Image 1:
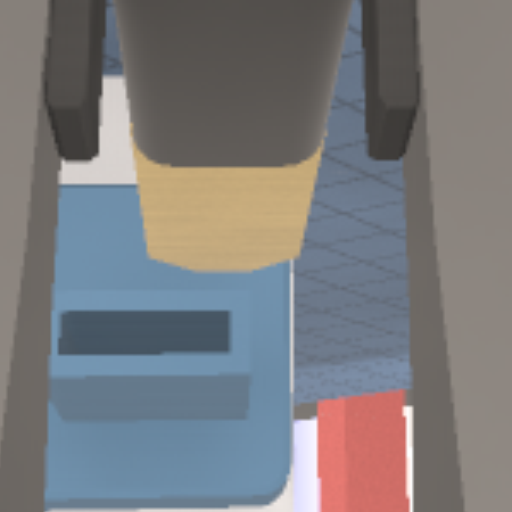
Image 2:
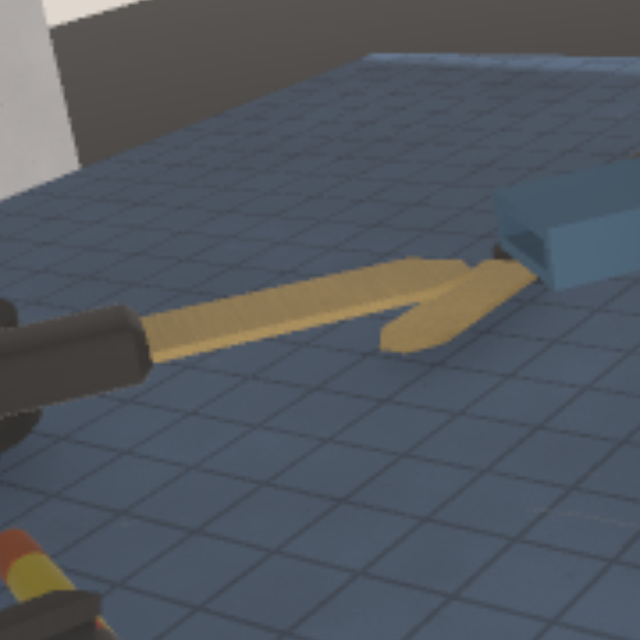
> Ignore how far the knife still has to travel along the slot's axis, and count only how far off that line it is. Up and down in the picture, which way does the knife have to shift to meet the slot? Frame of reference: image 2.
Up
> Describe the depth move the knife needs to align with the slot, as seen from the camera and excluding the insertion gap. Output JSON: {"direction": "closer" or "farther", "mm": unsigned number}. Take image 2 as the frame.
{"direction": "closer", "mm": 10.8}
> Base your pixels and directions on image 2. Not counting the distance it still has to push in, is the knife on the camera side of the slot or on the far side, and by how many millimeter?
On the far side, 10.8 mm.
